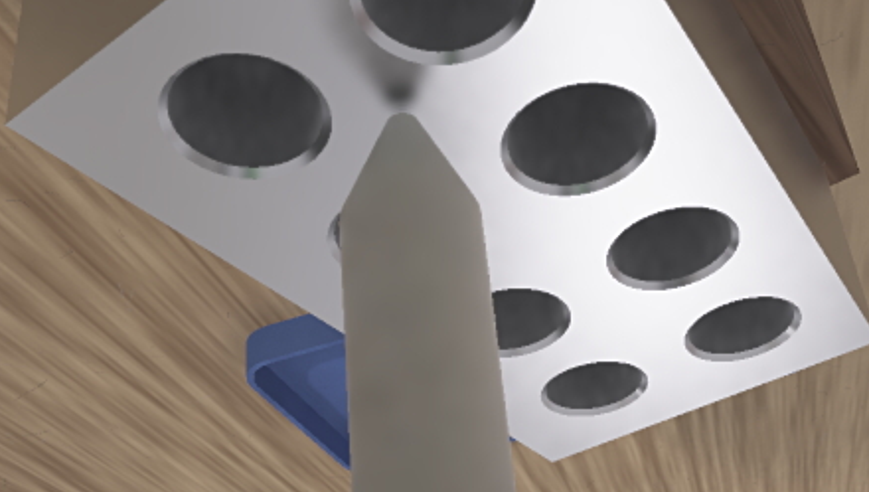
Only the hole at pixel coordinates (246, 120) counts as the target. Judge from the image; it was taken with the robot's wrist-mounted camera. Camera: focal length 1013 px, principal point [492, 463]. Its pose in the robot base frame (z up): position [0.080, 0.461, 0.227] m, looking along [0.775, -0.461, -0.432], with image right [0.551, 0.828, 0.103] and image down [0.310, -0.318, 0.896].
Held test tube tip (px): [402, 125]
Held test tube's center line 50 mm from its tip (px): [430, 444]
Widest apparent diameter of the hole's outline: 157 px
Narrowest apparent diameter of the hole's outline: 112 px
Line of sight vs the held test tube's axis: 46°
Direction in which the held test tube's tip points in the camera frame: [-0.10, -0.90, 0.43]
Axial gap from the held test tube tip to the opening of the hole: 2.8 mm
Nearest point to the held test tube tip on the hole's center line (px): [246, 135]
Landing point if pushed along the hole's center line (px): [401, 110]
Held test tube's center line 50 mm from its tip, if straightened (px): [430, 444]
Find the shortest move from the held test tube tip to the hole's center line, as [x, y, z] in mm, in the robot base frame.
[-12.2, -17.8, 0.0]
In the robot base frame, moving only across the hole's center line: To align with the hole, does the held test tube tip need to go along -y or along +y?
-y
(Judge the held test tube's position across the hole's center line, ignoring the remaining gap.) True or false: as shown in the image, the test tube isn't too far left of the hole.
True
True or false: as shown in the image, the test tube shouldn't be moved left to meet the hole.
False
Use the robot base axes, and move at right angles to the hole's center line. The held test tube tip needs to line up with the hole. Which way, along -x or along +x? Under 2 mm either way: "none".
-x
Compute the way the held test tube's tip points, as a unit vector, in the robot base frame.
[0.00, 0.00, -1.00]
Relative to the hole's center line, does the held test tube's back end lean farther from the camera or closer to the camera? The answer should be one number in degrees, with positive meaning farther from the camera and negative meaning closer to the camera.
0
